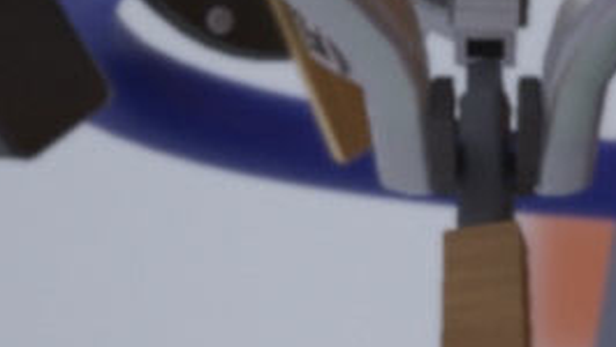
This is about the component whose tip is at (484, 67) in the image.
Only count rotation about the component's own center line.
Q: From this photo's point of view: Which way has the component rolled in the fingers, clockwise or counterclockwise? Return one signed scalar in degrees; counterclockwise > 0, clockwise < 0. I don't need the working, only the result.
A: +13
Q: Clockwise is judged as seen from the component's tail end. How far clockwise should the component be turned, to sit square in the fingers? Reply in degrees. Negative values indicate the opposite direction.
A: +13
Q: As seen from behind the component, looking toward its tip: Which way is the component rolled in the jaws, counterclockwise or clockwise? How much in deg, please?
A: counterclockwise, 13 degrees
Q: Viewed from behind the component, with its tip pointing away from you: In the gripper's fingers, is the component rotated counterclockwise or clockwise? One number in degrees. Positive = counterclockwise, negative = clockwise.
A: +13
